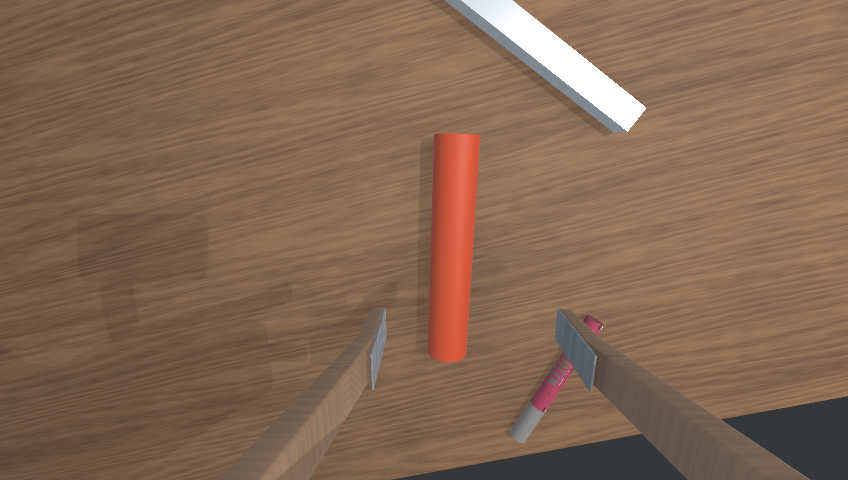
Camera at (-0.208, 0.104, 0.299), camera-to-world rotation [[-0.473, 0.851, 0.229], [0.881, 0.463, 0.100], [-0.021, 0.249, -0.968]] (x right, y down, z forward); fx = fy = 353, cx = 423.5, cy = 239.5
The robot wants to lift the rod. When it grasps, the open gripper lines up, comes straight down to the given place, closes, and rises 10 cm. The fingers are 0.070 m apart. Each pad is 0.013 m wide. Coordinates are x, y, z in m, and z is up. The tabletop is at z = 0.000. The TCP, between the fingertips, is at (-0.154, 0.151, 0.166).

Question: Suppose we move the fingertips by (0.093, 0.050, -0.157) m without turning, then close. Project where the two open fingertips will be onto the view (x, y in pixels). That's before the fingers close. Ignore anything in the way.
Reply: (410, 345) and (486, 346)

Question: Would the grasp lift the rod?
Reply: Yes
